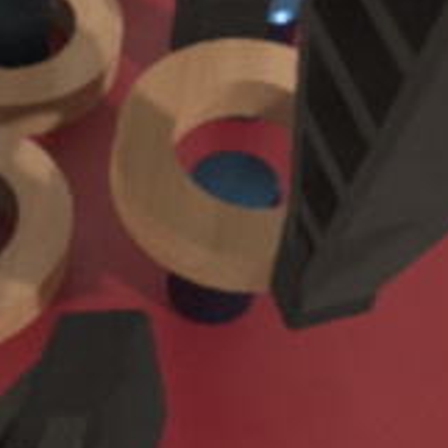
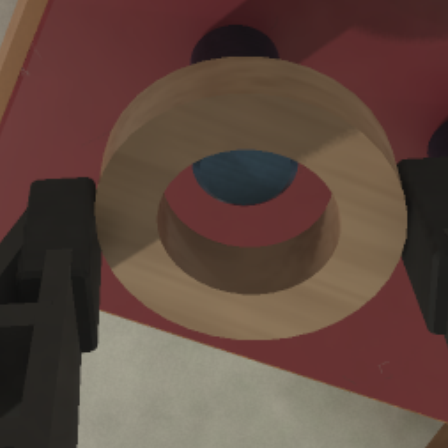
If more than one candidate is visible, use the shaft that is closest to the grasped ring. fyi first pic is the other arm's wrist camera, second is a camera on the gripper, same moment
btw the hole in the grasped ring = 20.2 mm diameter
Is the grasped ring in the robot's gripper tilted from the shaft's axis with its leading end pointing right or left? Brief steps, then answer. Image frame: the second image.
Leading end at (246, 180)
10 mm back along its center line: (248, 240)
If it were straight, that would be at (252, 240)
The difference has a component of 4.3 px left
At about 9.32 px/mm, that's 4.3 / 9.32 = 0.5 mm
Its tail end leans asin(0.5 / 10) = 3° that way, so its leading end points right
=> right
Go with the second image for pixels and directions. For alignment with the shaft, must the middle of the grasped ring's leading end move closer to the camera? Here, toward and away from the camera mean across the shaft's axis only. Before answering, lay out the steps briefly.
The second image: leading end at (246, 180), shaft at (245, 168)
The first image: leading end at (243, 177), shaft at (235, 183)
Let g be the gap along the axis, d the offset away from the second image's camera, and s the offset to the right in the second image
s ≈ 0.0 mm
In the second image it looks 1.3 mm out along the axis: 0.62 g + 0.79 d = 1.3
In the first image it looks 0.8 mm across the axis (right is positive): 0.85 d - 0.53 s = 0.8
Solving: g = 0.9 mm, d = 0.9 mm
=> yes
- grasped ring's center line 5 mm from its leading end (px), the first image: (250, 154)
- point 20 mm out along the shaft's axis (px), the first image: (260, 81)
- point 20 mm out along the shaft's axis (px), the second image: (258, 297)
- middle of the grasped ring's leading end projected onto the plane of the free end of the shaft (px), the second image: (246, 175)
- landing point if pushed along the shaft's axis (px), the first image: (242, 181)
